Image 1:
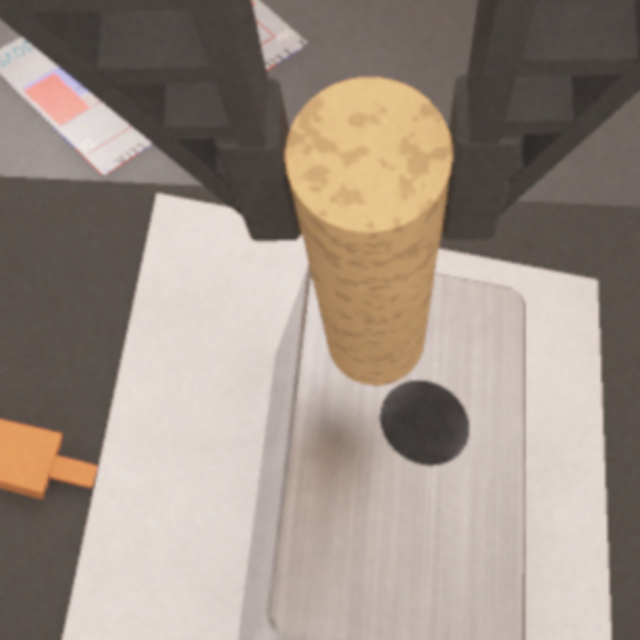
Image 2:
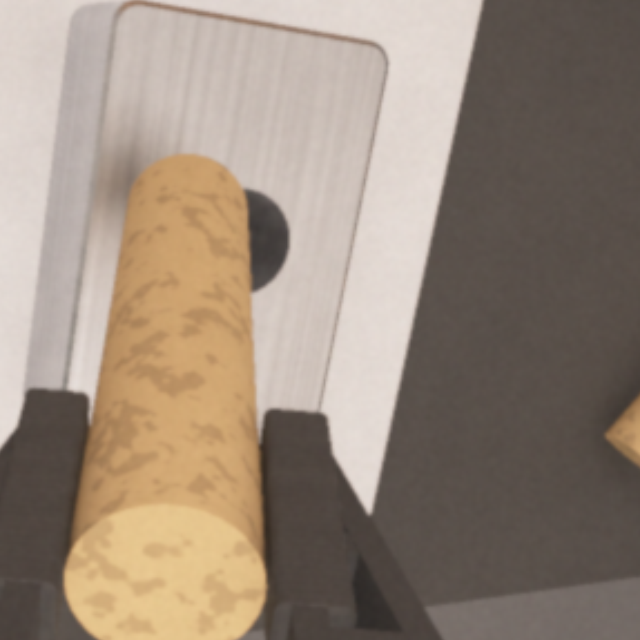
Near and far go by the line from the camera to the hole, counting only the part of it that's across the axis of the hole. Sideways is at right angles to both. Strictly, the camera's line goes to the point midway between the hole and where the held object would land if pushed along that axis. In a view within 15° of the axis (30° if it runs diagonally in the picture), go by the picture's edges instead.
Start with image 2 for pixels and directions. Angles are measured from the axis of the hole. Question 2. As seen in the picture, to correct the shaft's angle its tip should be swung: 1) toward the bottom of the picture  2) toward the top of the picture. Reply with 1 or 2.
1

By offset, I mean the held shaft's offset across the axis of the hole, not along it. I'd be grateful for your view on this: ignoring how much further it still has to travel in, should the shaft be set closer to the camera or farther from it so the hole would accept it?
farther

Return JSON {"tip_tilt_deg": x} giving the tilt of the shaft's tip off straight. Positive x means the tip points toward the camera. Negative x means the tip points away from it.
{"tip_tilt_deg": -6.4}

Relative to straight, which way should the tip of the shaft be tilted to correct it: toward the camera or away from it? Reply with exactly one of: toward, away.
toward

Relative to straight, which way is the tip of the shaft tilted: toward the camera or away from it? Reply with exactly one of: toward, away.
away
